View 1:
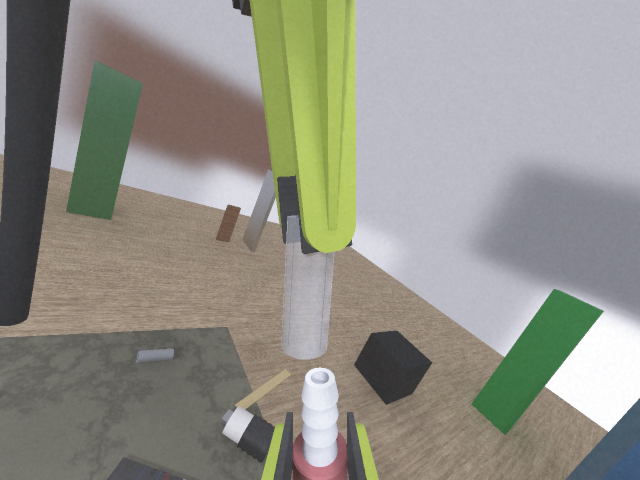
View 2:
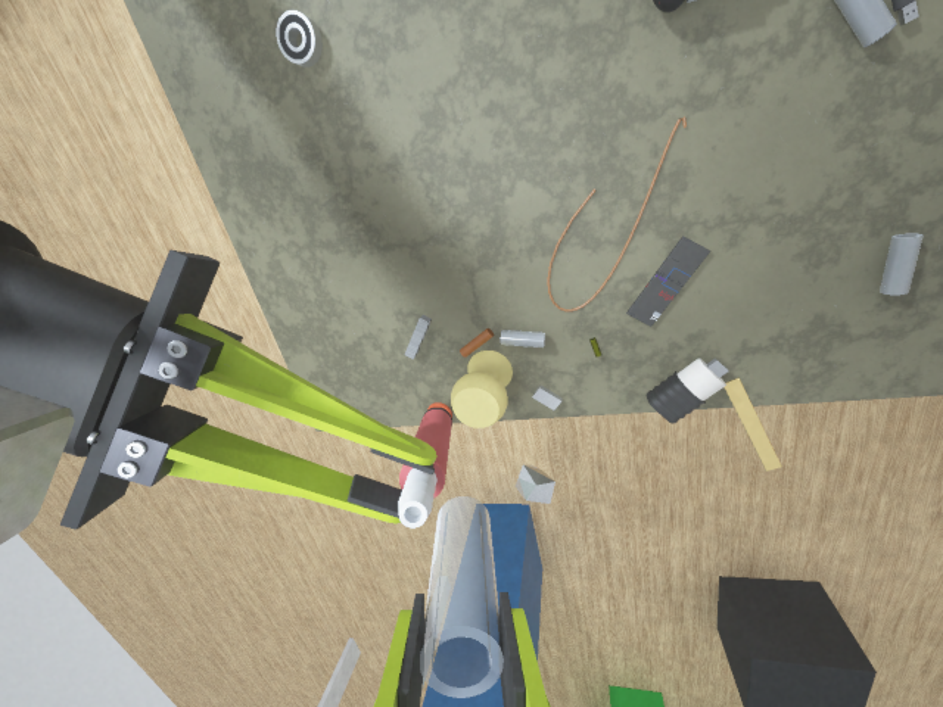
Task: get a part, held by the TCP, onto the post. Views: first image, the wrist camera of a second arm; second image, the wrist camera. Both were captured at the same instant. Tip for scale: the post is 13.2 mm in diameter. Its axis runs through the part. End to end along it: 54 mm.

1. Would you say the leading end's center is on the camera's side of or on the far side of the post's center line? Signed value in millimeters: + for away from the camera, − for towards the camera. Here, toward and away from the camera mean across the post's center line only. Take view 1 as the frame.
17.9
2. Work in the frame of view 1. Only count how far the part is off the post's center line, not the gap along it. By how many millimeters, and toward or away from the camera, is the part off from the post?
17.9 mm away from the camera.
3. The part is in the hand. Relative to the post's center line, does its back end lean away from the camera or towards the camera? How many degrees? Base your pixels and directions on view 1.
1° away
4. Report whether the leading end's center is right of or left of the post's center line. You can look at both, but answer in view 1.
Left
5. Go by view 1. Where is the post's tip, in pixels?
[320, 377]
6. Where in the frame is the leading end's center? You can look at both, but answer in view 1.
[304, 346]
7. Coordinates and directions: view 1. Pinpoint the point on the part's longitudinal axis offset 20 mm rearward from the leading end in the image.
[307, 300]
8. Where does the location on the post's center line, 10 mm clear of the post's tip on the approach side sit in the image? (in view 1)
[320, 351]
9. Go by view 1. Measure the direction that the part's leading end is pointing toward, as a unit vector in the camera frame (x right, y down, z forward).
[-0.07, 0.99, 0.15]
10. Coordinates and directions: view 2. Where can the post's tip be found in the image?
[412, 514]
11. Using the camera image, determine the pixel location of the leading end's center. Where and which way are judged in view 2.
[463, 519]
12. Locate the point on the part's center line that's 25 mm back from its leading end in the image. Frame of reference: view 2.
[462, 569]
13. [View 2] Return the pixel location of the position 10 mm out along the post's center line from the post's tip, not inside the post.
[408, 529]
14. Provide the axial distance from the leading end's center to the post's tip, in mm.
0.8
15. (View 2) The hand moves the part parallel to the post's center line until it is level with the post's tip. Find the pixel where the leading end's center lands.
[463, 518]
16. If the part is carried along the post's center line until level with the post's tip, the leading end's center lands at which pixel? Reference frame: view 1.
[304, 347]
